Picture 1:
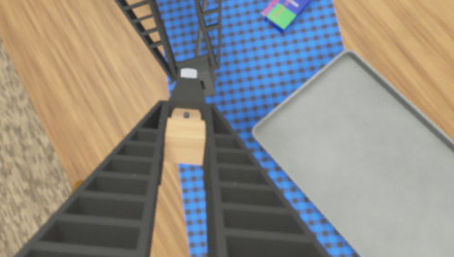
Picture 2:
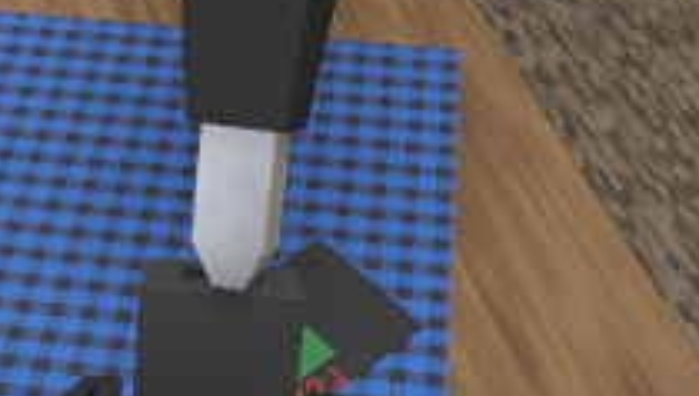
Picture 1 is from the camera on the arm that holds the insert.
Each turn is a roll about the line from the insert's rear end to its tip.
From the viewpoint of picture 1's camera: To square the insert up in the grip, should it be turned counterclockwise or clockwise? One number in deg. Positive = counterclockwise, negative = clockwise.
0
